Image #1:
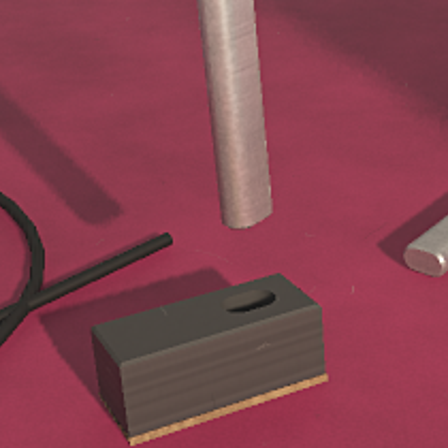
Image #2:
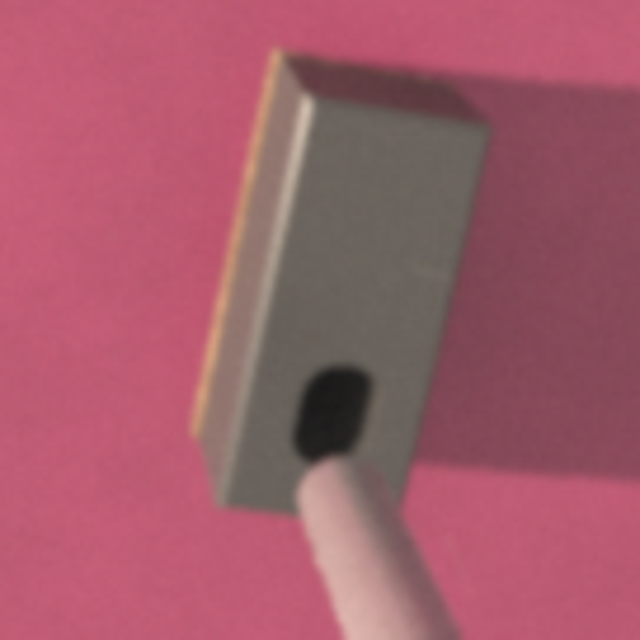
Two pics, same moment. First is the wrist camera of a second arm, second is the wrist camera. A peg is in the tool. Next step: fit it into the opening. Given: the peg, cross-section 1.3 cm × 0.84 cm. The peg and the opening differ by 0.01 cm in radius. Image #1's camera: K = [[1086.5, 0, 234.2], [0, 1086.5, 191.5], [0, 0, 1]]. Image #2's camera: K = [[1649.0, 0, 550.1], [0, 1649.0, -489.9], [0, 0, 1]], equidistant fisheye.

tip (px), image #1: (247, 219)
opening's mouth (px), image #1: (248, 301)
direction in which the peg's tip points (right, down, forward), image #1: [0.10, 0.92, 0.38]
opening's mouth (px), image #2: (336, 418)
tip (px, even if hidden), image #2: (348, 511)
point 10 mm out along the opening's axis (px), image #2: (353, 459)
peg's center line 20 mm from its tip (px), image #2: (394, 617)
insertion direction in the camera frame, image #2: [-0.29, 0.08, 0.95]
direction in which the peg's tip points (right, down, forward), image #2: [-0.30, 0.10, 0.95]
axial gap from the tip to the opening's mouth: 22 mm
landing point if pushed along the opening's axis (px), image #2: (310, 416)
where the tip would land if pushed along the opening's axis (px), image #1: (254, 305)
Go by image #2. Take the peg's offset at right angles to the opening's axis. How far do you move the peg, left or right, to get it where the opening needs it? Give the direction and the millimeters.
2 mm right
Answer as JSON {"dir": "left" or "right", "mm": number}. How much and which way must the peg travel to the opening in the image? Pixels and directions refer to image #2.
{"dir": "right", "mm": 2}
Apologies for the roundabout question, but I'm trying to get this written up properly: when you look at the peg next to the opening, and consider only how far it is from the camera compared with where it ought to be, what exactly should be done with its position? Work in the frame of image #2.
Move it farther from the camera
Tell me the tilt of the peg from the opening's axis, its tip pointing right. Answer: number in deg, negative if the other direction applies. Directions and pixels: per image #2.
0
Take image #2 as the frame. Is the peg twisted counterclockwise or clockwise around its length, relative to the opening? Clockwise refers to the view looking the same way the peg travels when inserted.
counterclockwise
